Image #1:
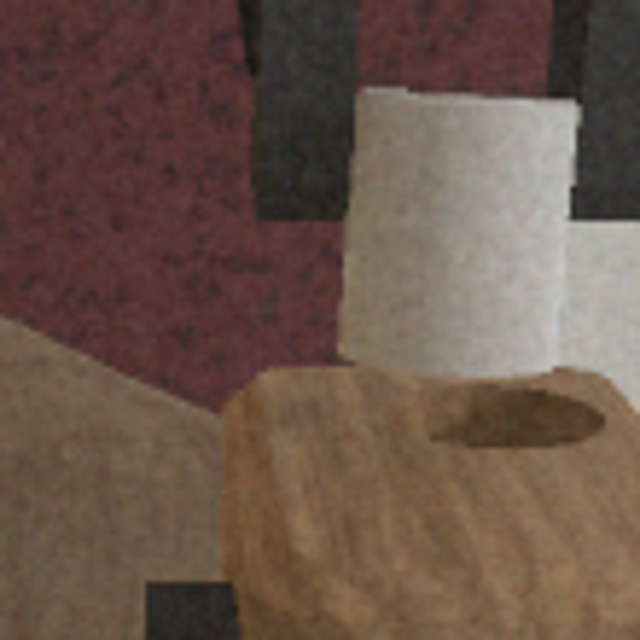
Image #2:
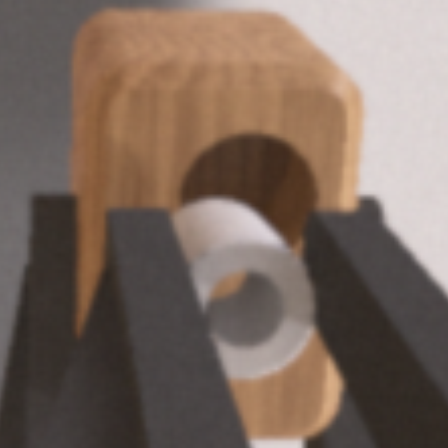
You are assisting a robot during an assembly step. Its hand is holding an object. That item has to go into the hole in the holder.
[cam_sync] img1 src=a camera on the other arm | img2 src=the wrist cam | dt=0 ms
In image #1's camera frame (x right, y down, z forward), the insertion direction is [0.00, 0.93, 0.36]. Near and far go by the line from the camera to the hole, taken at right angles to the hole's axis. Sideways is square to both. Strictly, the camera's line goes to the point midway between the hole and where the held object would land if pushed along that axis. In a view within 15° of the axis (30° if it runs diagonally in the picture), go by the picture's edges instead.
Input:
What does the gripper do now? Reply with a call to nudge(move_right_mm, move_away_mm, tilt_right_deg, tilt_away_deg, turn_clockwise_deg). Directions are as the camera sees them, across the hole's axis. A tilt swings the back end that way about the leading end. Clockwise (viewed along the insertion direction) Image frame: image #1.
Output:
nudge(2.9, 5.2, -1, -6, 0)
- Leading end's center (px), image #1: [445, 358]
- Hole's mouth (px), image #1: [492, 415]
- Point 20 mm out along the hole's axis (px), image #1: [516, 70]
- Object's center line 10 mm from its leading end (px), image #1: [459, 177]
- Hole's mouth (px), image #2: [248, 200]
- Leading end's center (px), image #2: [213, 263]
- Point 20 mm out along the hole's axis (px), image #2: [289, 278]
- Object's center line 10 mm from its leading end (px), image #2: [234, 294]
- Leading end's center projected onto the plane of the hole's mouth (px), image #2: [206, 246]
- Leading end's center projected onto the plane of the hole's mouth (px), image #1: [440, 438]

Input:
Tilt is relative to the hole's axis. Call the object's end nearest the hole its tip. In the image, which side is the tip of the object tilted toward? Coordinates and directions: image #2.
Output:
Left

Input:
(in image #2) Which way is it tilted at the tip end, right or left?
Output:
left

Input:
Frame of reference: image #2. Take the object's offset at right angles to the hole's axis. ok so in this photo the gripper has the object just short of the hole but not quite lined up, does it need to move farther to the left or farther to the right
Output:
farther to the right

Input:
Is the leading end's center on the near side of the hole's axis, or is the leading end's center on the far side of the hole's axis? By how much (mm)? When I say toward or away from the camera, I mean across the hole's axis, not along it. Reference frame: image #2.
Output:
2.5 mm to the far side

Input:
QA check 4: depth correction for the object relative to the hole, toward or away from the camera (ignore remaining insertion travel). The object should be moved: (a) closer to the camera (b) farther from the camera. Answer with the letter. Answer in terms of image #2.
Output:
a
